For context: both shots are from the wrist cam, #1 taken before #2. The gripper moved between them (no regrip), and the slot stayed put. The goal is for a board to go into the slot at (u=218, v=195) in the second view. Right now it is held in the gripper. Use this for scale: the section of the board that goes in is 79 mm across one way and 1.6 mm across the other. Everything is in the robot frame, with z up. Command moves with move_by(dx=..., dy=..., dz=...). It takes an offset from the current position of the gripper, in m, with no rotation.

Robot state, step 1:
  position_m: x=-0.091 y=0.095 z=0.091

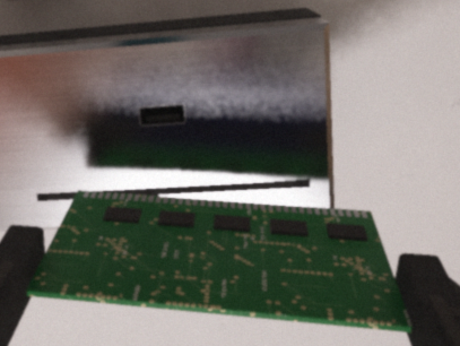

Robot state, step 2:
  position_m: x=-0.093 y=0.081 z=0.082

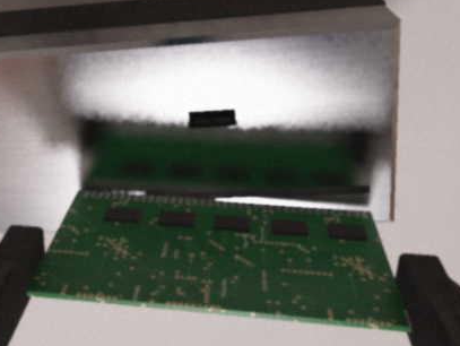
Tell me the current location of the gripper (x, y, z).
x=-0.093 y=0.081 z=0.082
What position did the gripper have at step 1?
x=-0.091 y=0.095 z=0.091
